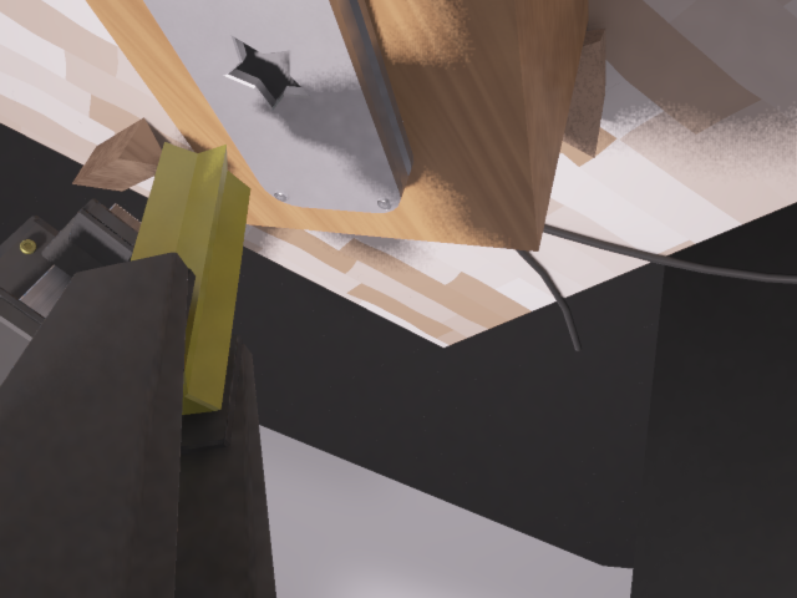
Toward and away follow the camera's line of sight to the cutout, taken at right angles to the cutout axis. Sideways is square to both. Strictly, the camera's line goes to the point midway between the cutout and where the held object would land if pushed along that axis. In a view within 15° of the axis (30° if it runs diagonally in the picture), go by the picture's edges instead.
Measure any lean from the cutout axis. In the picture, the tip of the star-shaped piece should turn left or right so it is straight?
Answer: right
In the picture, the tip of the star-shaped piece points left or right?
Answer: left
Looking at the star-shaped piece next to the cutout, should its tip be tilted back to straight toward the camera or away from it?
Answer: Its tip should be tilted back toward the camera.
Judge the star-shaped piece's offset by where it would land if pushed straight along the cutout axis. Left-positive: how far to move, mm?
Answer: -2.1 mm
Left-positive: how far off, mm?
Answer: 2.1 mm
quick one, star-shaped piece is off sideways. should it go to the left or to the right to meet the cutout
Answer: to the right
